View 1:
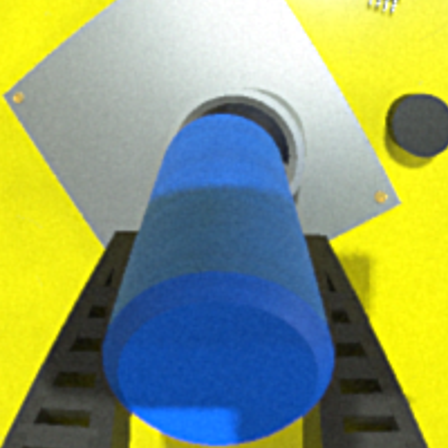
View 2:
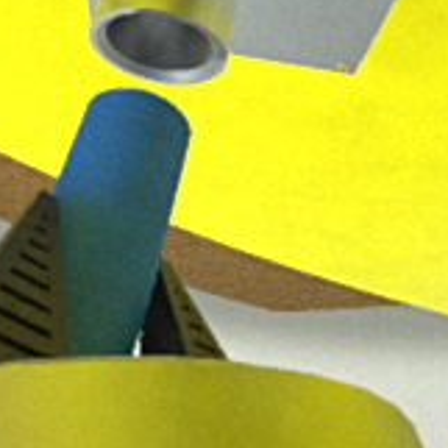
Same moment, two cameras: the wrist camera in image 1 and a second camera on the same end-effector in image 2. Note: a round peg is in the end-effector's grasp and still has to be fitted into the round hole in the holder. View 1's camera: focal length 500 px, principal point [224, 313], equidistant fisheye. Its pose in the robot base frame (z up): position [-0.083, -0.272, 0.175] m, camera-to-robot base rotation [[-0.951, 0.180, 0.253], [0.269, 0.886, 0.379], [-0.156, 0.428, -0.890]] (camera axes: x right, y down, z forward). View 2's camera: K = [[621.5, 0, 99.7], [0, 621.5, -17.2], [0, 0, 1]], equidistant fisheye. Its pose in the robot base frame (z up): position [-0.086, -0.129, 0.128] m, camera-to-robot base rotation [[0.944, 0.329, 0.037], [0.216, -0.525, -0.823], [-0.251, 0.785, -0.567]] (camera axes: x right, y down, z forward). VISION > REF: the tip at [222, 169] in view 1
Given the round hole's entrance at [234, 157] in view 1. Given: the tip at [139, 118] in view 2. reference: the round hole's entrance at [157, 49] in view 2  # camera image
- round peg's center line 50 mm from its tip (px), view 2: [74, 316]
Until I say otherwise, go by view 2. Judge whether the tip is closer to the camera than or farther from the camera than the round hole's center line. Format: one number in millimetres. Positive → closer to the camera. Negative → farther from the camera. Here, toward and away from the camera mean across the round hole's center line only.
0
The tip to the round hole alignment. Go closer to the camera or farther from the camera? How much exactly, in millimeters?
0 mm
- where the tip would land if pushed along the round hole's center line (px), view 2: [156, 49]
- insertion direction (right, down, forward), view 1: [0.16, -0.43, 0.89]
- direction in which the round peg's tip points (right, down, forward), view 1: [0.01, -0.60, 0.80]
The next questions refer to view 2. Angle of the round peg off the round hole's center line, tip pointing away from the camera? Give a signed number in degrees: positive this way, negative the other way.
14
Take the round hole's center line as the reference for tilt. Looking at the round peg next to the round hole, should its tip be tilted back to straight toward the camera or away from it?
Its tip should be tilted back toward the camera.
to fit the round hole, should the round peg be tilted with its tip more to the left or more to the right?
left
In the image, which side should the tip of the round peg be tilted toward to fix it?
Left
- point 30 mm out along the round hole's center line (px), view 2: [129, 162]
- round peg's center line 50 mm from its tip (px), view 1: [219, 308]
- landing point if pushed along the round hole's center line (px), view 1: [234, 157]
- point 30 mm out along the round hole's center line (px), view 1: [212, 178]
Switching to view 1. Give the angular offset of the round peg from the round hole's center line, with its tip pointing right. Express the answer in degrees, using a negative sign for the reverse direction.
-9
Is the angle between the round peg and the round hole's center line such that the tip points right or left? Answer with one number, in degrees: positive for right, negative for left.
-9
